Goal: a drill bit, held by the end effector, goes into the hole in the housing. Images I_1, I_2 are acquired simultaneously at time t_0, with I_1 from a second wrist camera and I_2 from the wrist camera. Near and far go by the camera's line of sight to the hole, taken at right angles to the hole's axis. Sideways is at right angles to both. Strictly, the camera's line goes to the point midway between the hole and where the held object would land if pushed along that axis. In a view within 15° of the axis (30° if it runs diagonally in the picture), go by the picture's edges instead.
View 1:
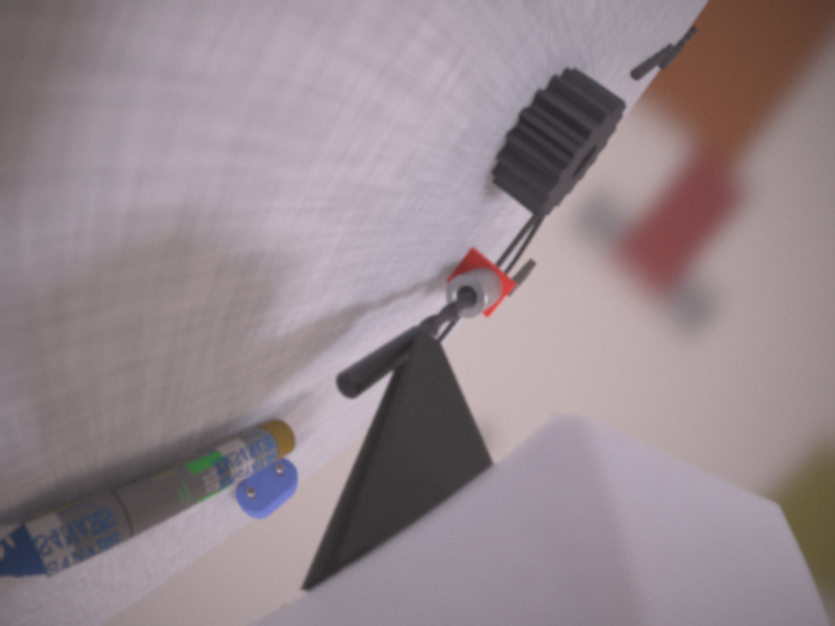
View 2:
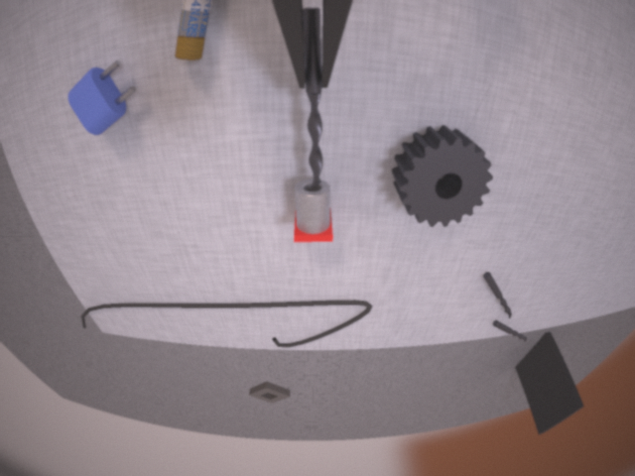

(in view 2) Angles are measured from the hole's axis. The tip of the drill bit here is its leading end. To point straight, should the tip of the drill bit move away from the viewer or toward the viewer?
toward

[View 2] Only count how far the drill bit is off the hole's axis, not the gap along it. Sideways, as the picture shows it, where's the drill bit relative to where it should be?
Too far right

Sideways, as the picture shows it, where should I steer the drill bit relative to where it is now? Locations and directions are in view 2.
Further left

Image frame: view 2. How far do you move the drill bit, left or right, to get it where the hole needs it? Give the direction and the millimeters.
2 mm left

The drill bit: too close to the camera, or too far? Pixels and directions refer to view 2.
Too close

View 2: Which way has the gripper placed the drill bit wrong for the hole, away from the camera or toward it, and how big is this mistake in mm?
Toward the camera, 3 mm.

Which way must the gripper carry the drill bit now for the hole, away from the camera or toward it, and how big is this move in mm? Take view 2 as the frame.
Away from the camera, 3 mm.
